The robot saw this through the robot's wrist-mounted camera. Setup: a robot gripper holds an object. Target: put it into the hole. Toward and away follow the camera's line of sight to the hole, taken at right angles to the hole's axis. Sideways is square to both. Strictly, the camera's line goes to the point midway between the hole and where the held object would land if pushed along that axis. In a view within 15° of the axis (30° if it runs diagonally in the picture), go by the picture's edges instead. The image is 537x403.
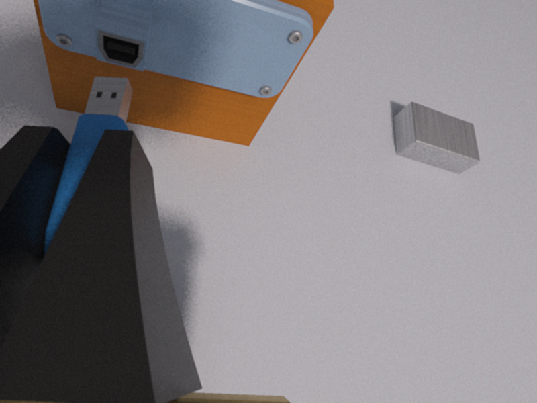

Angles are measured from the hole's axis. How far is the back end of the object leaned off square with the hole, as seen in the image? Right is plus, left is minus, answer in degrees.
-2°
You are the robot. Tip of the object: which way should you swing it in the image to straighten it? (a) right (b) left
b
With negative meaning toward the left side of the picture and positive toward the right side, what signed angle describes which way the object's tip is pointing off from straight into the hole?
+2°
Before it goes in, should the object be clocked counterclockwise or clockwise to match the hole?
clockwise
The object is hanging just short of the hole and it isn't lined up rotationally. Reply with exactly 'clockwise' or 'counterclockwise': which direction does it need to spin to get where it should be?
clockwise
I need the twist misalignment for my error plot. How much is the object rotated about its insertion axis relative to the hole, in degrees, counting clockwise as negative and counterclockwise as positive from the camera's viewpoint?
19°
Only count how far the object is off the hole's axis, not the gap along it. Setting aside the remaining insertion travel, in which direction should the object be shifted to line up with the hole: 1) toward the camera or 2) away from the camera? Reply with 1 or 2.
1
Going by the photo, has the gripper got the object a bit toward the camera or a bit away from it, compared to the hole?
A bit away from the camera, 4 mm.
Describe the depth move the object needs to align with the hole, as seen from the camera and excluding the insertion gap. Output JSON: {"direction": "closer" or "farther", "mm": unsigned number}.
{"direction": "closer", "mm": 4}
